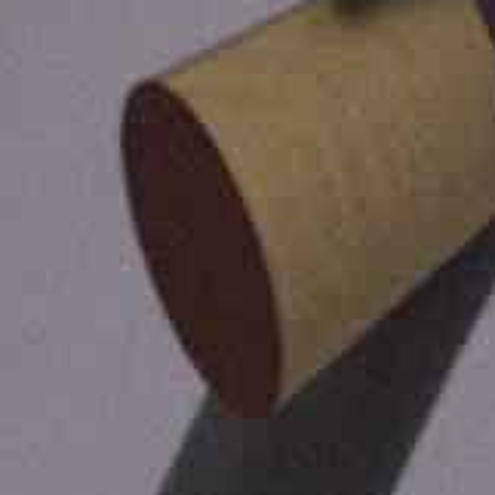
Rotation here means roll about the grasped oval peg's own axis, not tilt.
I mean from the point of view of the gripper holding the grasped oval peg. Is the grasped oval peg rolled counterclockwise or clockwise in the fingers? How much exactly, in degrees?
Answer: Clockwise, 19°
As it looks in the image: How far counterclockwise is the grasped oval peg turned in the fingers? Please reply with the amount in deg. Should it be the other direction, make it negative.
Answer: 19
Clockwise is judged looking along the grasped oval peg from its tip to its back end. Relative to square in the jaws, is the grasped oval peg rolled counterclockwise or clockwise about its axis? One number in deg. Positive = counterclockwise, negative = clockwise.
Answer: 19
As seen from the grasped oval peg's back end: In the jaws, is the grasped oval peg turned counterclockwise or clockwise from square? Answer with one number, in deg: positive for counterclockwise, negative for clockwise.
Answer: -19
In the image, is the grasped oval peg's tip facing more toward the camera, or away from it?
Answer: Toward
